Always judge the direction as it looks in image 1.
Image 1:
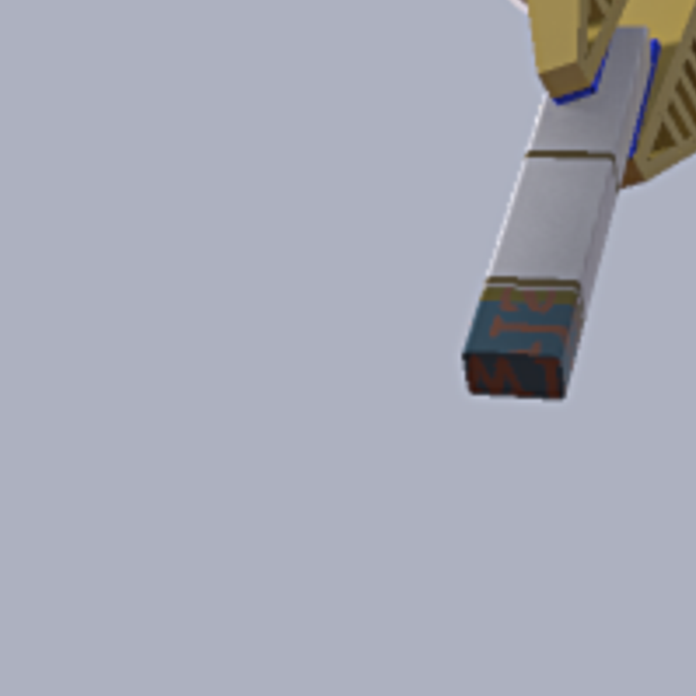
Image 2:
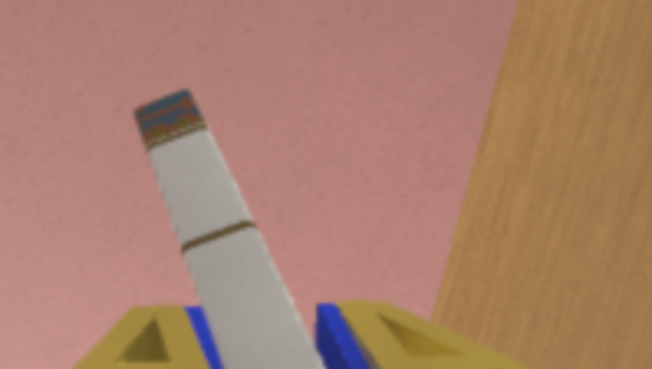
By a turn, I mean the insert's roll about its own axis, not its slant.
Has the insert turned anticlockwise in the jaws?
no
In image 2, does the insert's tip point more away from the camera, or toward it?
away
